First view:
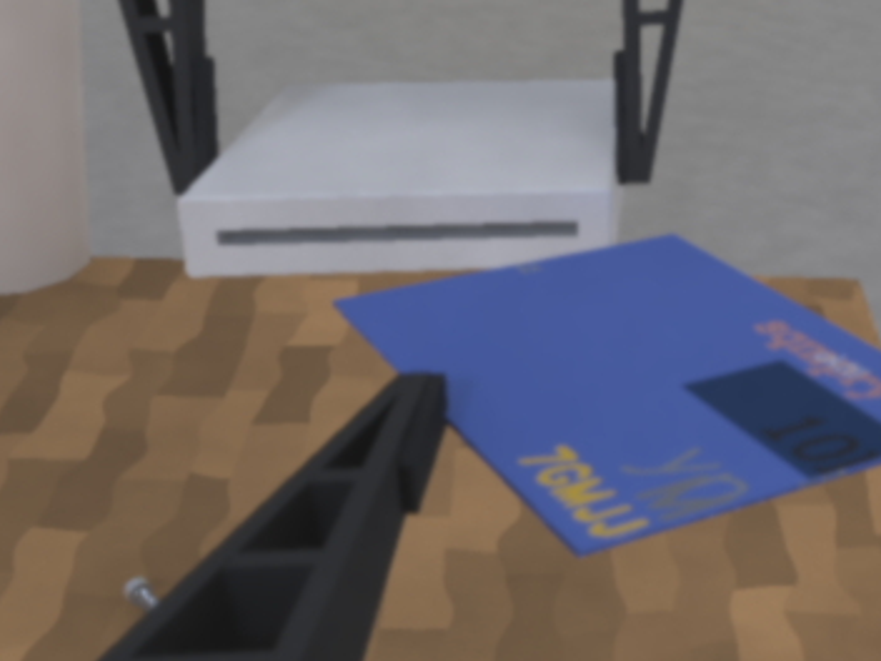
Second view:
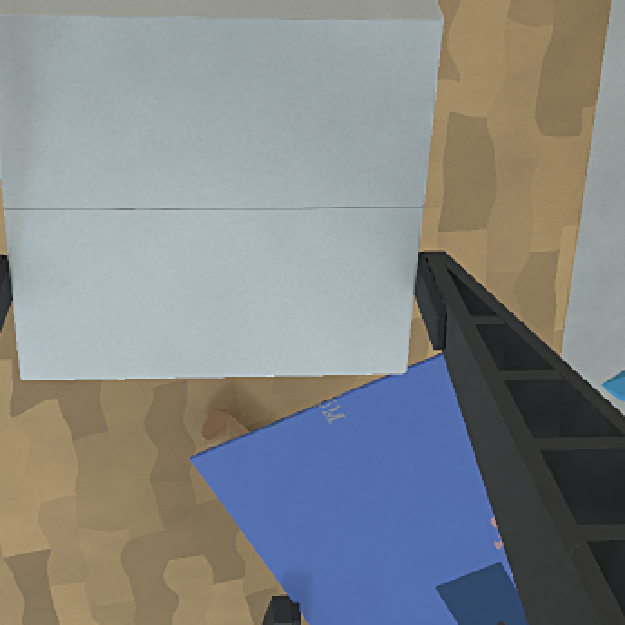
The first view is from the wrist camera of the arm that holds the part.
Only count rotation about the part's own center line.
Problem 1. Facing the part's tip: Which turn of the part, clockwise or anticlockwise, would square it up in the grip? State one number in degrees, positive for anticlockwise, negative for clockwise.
0.6
